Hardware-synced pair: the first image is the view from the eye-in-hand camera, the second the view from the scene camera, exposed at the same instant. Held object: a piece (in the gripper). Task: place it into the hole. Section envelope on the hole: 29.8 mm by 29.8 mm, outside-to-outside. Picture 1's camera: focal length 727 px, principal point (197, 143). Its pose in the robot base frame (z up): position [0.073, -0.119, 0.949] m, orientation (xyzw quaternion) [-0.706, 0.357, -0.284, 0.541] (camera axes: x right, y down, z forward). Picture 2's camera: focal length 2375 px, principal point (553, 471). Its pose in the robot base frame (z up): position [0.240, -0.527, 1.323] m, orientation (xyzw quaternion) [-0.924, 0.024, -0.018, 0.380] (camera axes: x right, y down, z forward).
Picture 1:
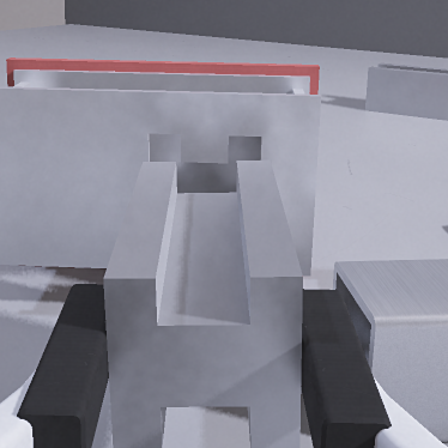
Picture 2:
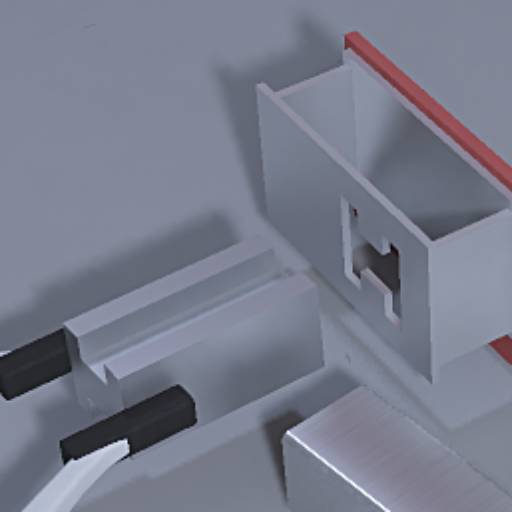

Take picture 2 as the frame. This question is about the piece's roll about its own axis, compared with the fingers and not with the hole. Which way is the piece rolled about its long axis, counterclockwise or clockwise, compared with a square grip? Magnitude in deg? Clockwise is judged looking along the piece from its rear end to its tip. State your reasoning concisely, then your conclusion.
Across its tip, its midline runs from (287, 259) to (296, 340)
Square in the fingers, that would run from (288, 260) to (295, 339)
So it's rolled about 2° counterclockwise
Final answer: 2° counterclockwise
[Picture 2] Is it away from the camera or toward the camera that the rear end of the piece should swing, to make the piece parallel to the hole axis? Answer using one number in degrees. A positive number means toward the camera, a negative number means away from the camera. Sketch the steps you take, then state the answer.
Tip at (291, 300)
50 mm back along its center line: (134, 374)
If it were straight, that would be at (131, 371)
The difference has a component of 1.3 px toward the camera
At about 1.11 px/mm, that's 1.3 / 1.11 = 1.2 mm
Its rear end leans asin(1.2 / 50) = 1° that way, so its tip points away from the camera
Final answer: -1
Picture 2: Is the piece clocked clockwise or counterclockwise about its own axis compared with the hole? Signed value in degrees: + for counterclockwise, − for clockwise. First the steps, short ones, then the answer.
Across its tip, its midline runs from (287, 259) to (296, 340)
Matched to the hole, that would run from (288, 260) to (295, 339)
So it's rolled about 2° counterclockwise
Final answer: 2
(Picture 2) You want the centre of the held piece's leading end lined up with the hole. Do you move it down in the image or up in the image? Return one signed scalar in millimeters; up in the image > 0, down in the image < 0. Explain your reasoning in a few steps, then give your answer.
Tip at (291, 300), hole at (371, 263)
Gap along the axis ≈ 27.3 mm
Pushed straight in, it lands at (375, 263)
Its miss has a component of 1.8 px down in the image
Scale that way ≈ 3.58 px/mm
Offset = 1.8 / 3.58 = 0.5 mm
Final answer: 0.5
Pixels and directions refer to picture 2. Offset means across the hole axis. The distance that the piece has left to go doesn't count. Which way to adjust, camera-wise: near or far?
Far.
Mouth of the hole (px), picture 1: (203, 189)
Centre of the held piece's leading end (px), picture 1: (207, 220)
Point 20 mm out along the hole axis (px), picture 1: (200, 215)
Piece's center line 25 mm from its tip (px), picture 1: (206, 265)
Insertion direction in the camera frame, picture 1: [0.05, -0.25, 0.97]
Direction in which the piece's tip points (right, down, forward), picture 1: [0.02, -0.25, 0.97]
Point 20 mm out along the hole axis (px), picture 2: (310, 290)
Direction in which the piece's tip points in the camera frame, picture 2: [0.79, -0.43, 0.44]
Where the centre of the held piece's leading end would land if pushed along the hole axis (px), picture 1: (211, 184)
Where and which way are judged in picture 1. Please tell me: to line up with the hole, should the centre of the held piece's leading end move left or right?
Left
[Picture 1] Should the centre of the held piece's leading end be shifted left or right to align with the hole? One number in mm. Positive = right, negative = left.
-1.9
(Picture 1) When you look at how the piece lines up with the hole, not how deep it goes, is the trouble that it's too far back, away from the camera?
No
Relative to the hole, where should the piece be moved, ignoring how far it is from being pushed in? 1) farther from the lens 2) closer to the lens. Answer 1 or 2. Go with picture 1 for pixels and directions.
1
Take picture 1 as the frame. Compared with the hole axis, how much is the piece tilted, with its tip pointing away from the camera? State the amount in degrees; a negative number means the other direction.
0
